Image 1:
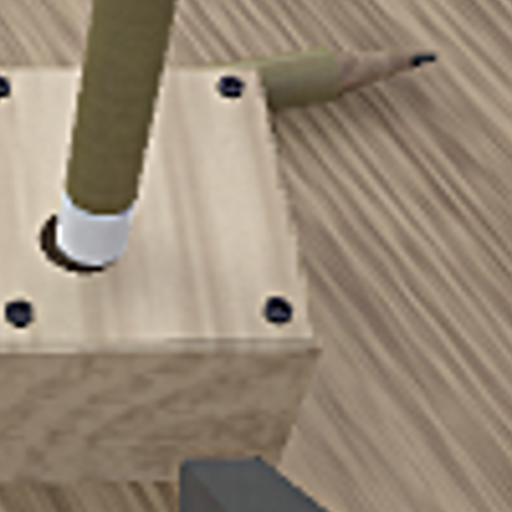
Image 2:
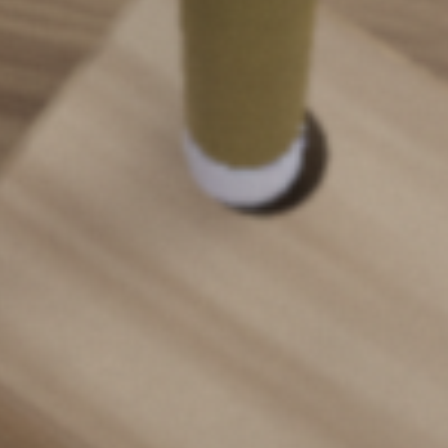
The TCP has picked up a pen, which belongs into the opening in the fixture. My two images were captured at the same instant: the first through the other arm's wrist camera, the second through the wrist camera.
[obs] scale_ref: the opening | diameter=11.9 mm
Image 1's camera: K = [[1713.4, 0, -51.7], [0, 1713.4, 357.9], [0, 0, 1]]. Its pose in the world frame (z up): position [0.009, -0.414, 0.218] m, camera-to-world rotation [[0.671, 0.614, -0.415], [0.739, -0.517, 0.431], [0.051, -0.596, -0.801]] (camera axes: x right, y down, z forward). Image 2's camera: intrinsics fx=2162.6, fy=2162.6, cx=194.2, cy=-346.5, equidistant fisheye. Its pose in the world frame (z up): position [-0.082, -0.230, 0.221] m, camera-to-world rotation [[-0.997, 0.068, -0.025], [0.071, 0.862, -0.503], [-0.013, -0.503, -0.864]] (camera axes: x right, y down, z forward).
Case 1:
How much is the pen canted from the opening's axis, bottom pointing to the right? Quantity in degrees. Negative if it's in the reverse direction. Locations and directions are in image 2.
0
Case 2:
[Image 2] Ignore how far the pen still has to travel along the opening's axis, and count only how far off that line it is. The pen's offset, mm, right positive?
-1.7 mm
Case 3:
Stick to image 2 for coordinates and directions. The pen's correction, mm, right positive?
1.7 mm
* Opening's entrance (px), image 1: (80, 240)
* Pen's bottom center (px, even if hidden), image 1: (91, 242)
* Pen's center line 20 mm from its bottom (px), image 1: (109, 143)
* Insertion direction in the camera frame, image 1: [-0.05, 0.60, 0.80]
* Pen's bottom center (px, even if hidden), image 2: (243, 153)
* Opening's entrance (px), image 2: (262, 153)
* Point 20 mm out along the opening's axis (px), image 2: (266, 82)
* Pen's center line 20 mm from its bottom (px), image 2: (245, 81)
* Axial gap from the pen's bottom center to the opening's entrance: 1.1 mm
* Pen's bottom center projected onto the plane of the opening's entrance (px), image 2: (243, 156)
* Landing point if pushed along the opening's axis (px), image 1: (90, 247)
